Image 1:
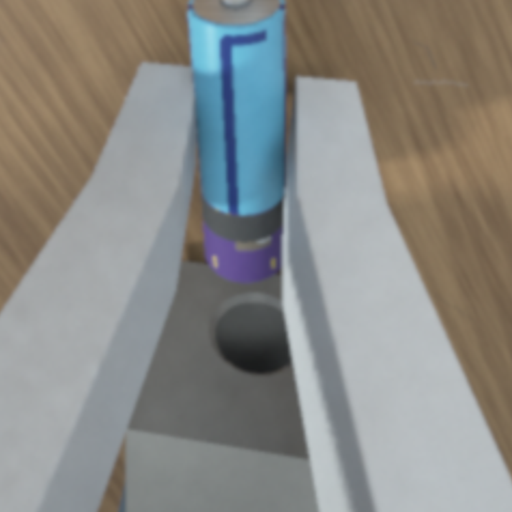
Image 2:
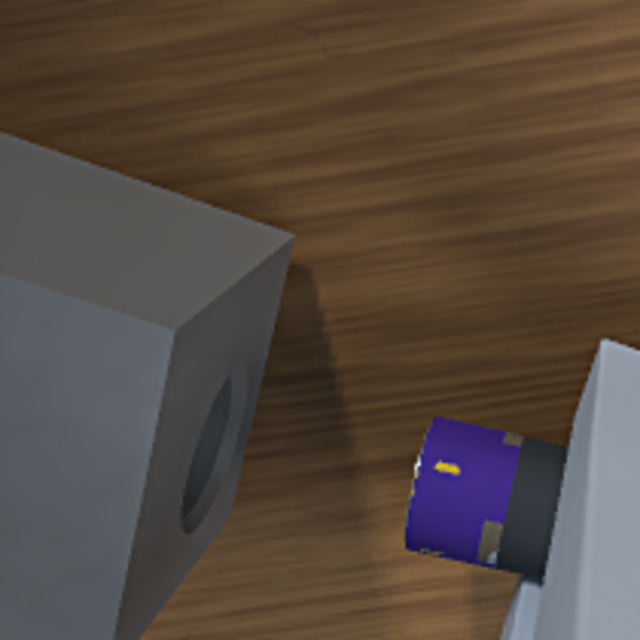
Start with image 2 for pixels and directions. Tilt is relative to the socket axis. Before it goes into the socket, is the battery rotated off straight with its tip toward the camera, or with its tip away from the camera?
It's rotated with its tip away from the camera.

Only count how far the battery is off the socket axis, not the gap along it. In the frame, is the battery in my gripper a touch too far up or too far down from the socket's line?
up

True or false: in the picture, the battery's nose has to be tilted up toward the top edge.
True

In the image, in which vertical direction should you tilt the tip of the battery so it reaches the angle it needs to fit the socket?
Up

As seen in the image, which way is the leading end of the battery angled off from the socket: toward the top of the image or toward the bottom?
bottom

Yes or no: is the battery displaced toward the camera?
Yes

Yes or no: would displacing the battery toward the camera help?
No
